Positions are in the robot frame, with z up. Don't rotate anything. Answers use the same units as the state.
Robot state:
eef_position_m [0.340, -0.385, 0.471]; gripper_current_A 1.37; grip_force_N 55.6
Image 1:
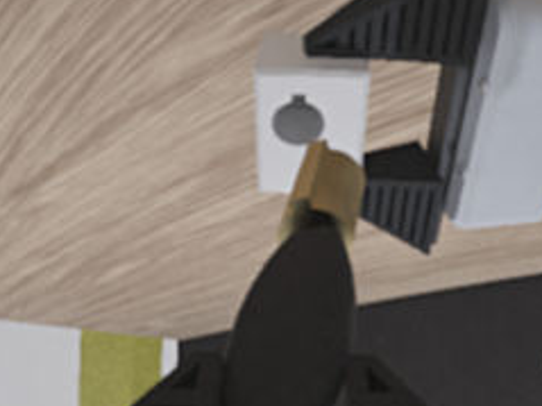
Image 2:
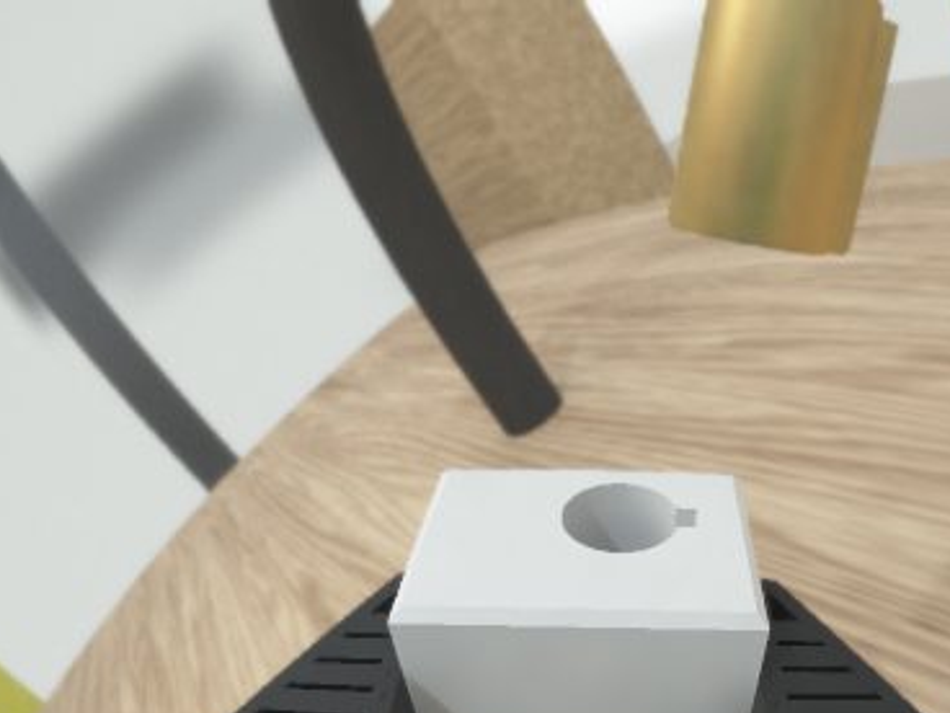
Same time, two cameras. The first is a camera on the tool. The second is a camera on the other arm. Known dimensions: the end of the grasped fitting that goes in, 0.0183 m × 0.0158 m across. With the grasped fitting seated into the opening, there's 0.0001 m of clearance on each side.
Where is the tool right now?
[0.340, -0.385, 0.471]

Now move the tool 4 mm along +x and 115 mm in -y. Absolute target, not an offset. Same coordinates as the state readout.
[0.344, -0.500, 0.471]
